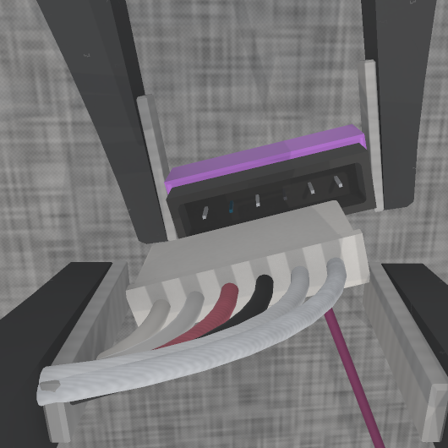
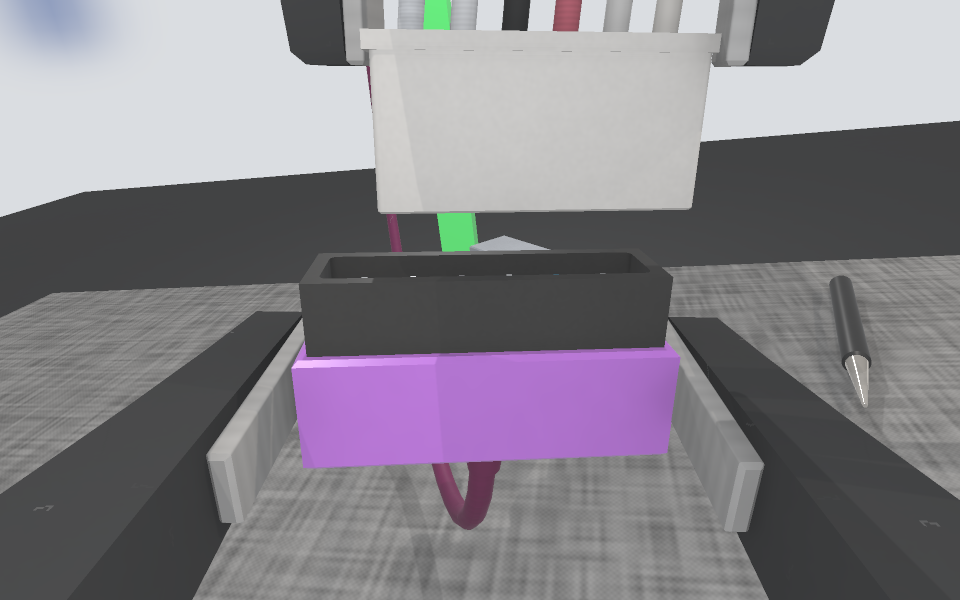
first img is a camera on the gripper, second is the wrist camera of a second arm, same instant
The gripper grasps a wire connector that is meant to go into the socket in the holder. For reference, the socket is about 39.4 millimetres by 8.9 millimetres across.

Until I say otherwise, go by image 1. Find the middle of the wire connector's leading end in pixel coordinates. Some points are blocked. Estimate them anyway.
[247, 241]
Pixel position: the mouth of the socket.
[271, 203]
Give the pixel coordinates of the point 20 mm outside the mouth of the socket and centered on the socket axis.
[276, 238]
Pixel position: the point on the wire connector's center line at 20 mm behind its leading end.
[247, 286]
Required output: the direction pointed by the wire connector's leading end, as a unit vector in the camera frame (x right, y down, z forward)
[-0.01, -0.40, 0.92]
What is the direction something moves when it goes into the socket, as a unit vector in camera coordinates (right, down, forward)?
[-0.01, -0.40, 0.92]
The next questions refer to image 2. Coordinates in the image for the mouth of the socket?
[485, 264]
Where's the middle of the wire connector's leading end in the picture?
[533, 205]
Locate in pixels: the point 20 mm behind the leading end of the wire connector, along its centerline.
[539, 34]
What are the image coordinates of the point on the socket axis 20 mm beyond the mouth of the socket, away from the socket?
[487, 93]
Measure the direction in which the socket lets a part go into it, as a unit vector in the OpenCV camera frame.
[-0.01, 0.94, 0.35]
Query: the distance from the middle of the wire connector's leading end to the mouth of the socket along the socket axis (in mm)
6.4 mm
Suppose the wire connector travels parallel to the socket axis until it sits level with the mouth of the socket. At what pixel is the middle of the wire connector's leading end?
[531, 253]
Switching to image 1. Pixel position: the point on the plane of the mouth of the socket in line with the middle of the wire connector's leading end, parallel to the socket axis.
[247, 230]
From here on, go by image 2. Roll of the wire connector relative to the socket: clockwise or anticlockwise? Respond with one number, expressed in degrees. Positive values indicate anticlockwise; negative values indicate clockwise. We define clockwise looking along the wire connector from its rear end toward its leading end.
1.1
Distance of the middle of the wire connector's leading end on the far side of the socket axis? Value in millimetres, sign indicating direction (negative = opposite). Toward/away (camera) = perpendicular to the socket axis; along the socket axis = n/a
5.4
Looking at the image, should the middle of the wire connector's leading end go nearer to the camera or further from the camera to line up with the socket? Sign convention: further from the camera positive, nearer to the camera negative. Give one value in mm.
-5.4
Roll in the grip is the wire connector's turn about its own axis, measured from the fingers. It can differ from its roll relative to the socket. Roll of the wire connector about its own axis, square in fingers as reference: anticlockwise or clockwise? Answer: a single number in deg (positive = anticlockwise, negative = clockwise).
15.1
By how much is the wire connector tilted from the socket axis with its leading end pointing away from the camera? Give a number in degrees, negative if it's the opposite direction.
0.0
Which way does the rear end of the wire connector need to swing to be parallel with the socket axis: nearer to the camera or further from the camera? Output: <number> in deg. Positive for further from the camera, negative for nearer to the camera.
0.0
